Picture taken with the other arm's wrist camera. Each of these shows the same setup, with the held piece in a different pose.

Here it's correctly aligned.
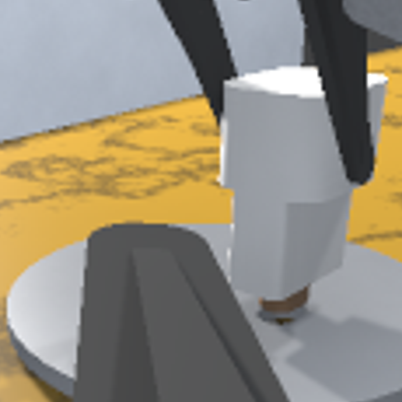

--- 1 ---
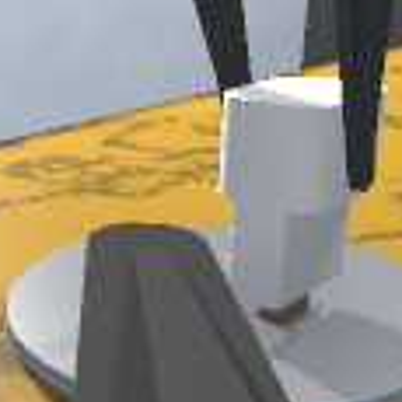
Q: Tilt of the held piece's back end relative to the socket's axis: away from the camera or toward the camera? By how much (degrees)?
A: 0 degrees
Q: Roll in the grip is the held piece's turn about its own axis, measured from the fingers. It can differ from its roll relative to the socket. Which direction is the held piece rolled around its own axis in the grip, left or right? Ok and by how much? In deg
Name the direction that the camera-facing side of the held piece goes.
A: 0 degrees
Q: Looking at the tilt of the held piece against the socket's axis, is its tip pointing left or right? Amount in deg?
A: 0 degrees
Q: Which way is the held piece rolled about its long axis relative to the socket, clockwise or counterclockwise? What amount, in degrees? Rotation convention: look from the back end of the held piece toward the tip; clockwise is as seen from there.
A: 0 degrees

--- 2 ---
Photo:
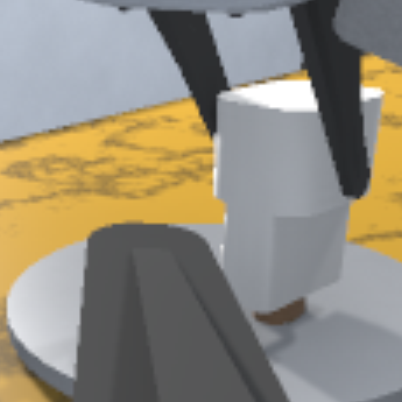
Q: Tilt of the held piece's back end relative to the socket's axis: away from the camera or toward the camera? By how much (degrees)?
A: 0 degrees
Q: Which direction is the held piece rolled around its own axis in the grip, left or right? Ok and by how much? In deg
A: Left, 5 degrees
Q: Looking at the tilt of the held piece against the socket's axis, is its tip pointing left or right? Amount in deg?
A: 0 degrees
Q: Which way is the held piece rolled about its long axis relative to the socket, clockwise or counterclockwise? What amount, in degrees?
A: Clockwise, 5 degrees

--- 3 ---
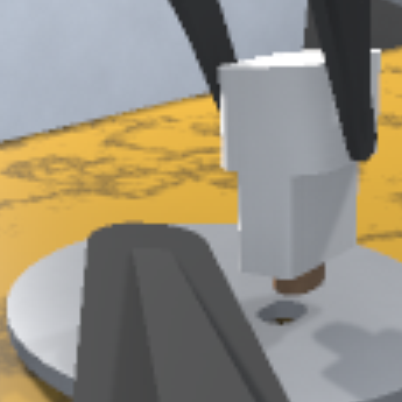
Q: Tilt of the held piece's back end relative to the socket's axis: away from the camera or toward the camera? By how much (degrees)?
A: Away, 3 degrees
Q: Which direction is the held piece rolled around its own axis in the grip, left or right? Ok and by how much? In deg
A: 0 degrees
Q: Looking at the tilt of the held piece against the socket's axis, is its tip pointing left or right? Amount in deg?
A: Right, 5 degrees
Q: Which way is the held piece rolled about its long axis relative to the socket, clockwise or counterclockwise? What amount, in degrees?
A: 0 degrees

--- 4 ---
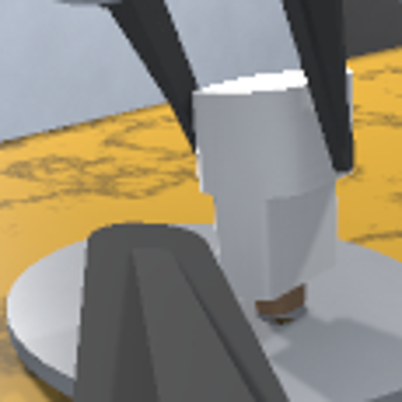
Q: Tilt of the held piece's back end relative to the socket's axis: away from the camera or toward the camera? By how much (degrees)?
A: Away, 4 degrees
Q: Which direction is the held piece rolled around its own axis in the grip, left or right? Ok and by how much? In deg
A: Left, 10 degrees
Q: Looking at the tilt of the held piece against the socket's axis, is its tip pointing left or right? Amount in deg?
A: Right, 7 degrees
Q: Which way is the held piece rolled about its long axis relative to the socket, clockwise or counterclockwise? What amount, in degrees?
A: Clockwise, 1 degree

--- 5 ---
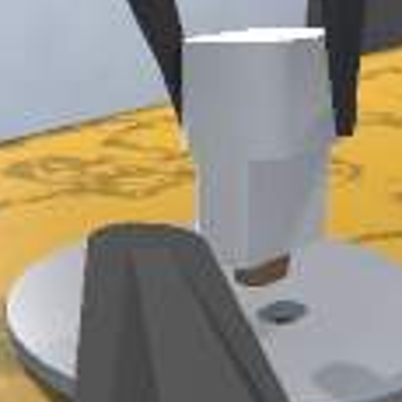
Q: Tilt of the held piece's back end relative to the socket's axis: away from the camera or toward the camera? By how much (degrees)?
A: Away, 2 degrees
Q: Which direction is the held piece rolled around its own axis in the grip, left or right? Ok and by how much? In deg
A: Left, 20 degrees
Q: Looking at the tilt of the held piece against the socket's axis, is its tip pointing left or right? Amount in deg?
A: Right, 3 degrees
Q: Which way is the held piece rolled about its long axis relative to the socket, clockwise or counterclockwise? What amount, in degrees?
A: Clockwise, 4 degrees

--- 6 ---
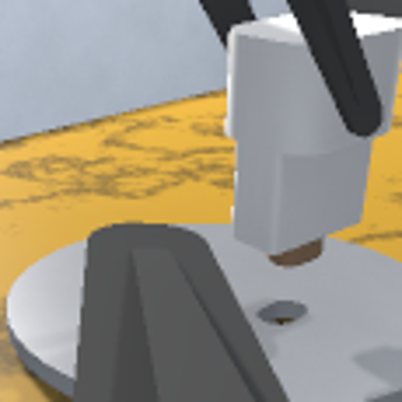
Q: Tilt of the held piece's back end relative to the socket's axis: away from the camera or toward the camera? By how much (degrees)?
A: Toward, 4 degrees
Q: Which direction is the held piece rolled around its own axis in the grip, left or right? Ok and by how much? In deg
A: Right, 10 degrees
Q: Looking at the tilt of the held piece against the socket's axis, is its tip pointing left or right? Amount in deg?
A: 0 degrees
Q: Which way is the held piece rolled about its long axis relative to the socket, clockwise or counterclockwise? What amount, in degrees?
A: Clockwise, 12 degrees

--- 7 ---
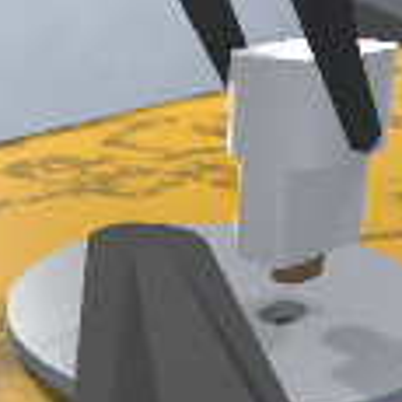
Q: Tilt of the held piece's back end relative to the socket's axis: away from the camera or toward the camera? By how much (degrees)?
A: 0 degrees
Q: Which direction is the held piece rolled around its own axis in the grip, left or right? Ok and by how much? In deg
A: 0 degrees
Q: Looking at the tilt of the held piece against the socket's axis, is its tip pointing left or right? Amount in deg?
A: Right, 2 degrees
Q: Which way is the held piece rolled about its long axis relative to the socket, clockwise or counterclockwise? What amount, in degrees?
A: Clockwise, 9 degrees
